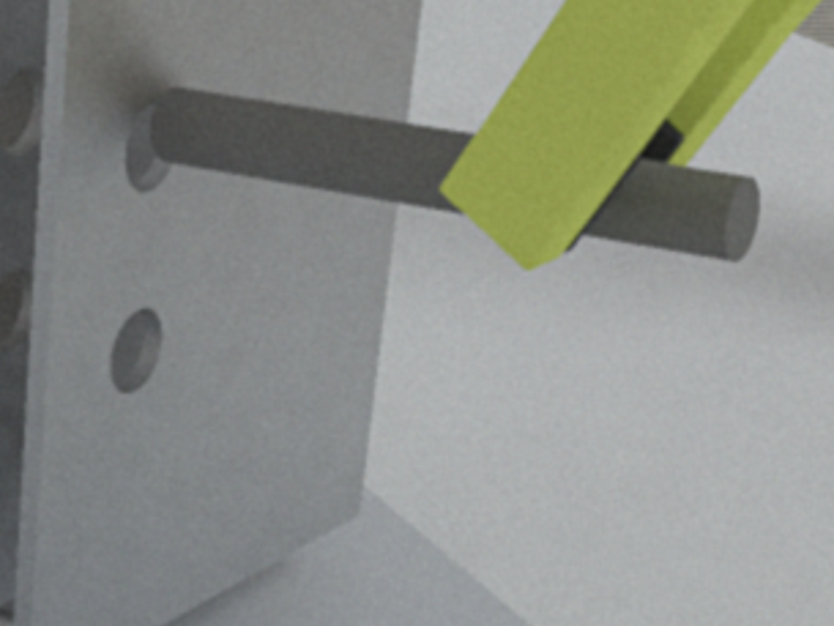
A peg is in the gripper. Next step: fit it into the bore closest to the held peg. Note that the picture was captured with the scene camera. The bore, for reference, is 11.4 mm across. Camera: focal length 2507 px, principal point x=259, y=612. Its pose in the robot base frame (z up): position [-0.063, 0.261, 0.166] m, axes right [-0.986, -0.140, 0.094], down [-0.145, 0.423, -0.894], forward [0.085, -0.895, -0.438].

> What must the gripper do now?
Tilt the peg's tail end 5 deg down in the image, pivoting on its tip. Shift the peg 3.3 mm down in the image and 2.3 mm towards the camera. Then push it straight in.

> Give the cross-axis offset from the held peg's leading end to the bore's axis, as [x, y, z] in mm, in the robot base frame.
[1.4, 2.9, -2.4]

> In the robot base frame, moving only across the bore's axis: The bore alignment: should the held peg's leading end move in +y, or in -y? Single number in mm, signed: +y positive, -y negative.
+2.9

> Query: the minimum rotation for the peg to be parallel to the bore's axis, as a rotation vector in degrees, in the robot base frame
[-2, -5, 0]
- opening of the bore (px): x=152, y=147
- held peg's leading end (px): x=172, y=124
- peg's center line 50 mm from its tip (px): x=529, y=184
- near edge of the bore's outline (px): x=127, y=140
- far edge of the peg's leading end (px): x=192, y=130
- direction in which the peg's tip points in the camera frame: [-0.84, -0.23, 0.50]

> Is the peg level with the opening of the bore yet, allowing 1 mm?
yes
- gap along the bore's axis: 0.6 mm
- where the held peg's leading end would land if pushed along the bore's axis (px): x=168, y=123
